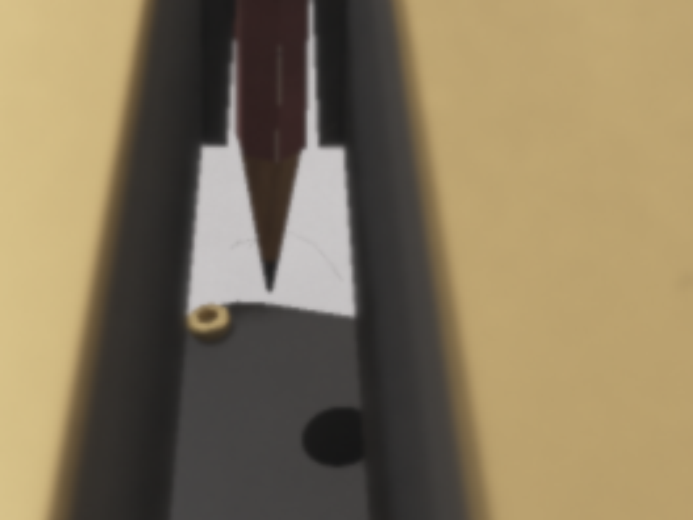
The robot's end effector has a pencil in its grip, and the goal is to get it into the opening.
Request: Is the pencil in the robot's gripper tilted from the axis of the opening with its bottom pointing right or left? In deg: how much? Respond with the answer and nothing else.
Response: 8° left

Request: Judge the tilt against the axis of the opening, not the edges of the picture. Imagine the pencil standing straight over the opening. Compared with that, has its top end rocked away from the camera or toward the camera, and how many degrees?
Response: Away from the camera, 2 degrees.

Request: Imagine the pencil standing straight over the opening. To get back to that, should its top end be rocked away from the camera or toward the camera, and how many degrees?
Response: Toward the camera, 2 degrees.

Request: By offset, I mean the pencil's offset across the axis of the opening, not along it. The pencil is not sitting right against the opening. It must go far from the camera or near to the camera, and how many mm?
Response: Near to the camera, by 6.6 mm.
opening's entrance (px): [340, 436]
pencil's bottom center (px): [269, 290]
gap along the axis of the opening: 13.3 mm
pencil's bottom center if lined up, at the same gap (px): [324, 330]
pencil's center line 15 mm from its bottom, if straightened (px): [248, 164]
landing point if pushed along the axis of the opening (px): [286, 393]
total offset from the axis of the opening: 8.0 mm
